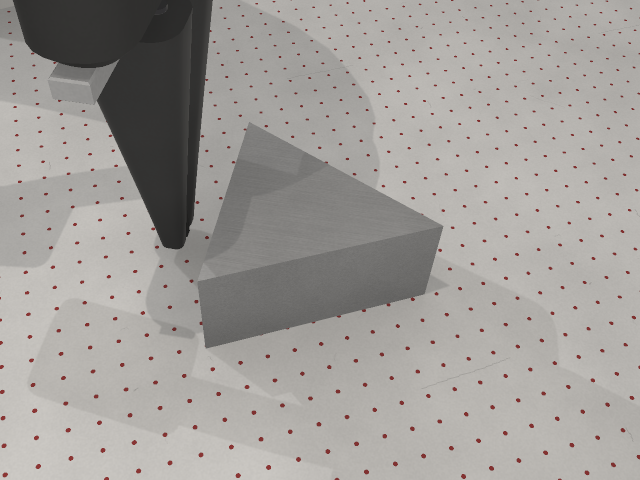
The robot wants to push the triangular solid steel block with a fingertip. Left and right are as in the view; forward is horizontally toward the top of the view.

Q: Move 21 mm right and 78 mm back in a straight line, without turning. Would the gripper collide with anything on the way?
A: Yes
